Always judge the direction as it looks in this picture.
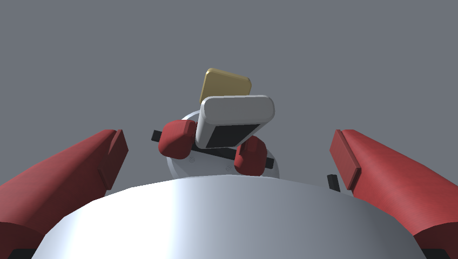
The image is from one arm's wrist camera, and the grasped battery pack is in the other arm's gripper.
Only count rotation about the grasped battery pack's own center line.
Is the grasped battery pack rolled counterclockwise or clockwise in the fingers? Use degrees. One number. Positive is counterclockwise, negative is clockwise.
17.1
